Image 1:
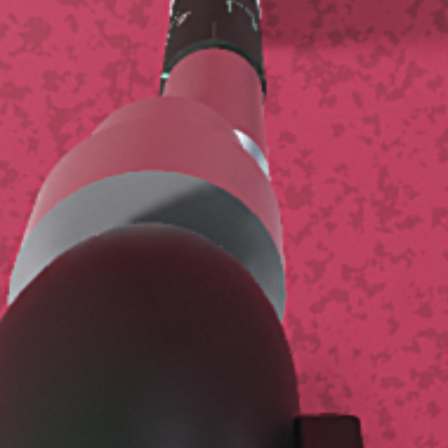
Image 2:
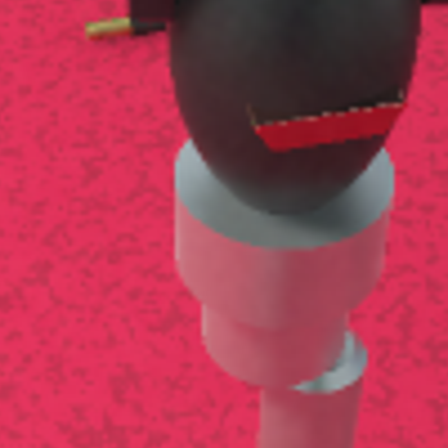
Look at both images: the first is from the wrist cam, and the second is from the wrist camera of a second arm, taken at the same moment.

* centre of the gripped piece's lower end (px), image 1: (164,173)
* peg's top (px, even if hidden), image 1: (210,188)
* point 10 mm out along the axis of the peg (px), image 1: (209,221)
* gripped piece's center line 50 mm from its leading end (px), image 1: (135,410)
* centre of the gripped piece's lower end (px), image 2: (274,333)
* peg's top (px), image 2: (315,344)
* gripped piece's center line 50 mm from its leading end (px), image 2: (291,48)
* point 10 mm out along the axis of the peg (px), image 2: (320,295)
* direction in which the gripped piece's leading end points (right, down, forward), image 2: [0.02, 0.66, 0.75]
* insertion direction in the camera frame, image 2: [0.01, 0.68, 0.73]
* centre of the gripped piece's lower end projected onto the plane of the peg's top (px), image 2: (274,335)
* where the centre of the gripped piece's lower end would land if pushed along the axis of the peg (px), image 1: (164,171)
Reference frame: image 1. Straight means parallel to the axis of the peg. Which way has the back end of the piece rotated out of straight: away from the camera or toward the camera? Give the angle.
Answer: Away from the camera, 2°
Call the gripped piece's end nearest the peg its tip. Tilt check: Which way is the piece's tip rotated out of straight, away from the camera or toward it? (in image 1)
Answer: The tip is rotated 2° toward the camera.
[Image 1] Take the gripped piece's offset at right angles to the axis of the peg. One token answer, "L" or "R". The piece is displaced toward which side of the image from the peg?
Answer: L
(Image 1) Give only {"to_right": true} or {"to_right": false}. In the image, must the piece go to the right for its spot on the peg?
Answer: {"to_right": true}
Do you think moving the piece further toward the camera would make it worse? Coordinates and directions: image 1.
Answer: Yes
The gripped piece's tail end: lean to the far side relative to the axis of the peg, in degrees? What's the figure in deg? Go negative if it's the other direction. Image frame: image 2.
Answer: -2
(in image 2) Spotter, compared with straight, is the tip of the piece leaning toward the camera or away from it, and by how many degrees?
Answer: Away from the camera, 2°
